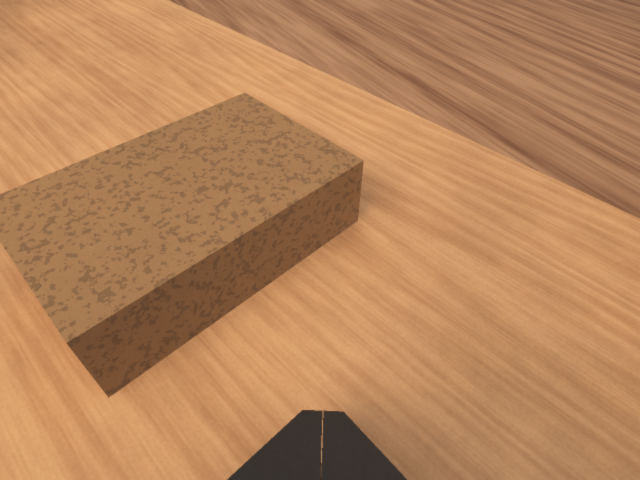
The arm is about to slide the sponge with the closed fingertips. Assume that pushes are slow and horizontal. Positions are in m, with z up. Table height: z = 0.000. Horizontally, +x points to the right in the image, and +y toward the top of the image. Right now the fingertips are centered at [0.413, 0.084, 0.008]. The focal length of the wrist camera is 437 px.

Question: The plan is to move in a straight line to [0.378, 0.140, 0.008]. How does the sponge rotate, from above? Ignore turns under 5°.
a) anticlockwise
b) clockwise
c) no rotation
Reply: c
